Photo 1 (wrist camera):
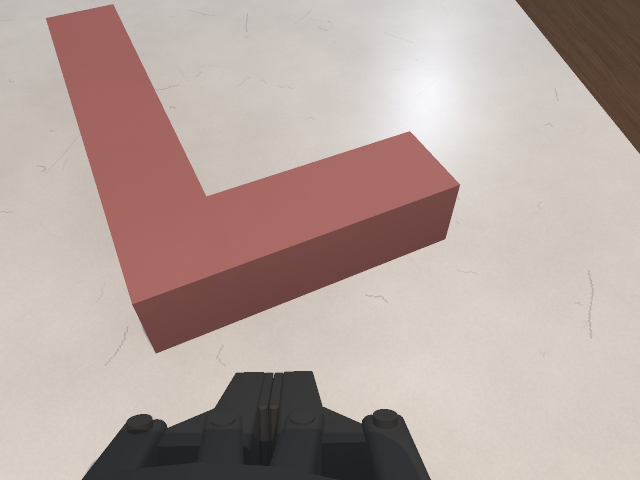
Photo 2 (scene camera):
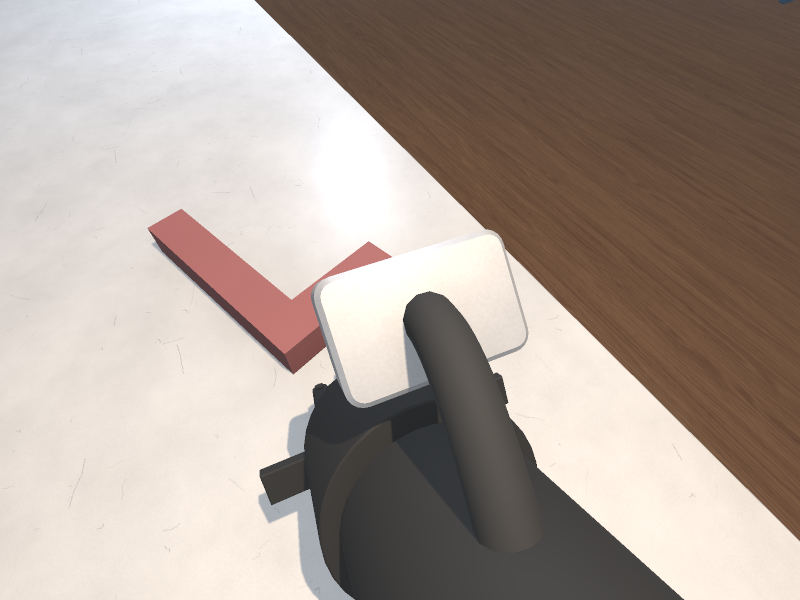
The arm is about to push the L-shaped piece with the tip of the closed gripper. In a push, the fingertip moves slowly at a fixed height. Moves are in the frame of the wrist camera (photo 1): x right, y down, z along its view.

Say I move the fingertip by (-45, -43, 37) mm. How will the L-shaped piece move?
It slides, and turns clockwise by about 20° (seen from above).
